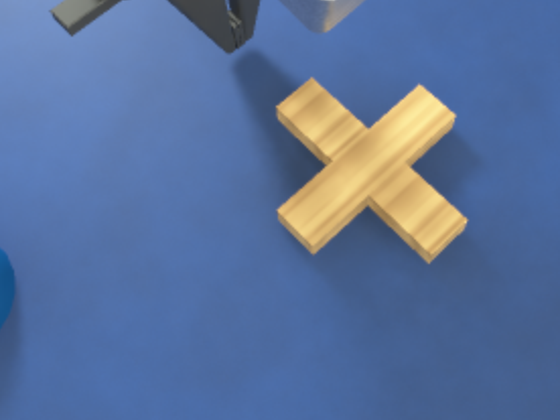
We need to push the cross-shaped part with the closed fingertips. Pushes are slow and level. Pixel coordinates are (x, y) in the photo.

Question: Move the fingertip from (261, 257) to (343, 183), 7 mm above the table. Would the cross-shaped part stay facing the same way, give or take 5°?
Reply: Yes
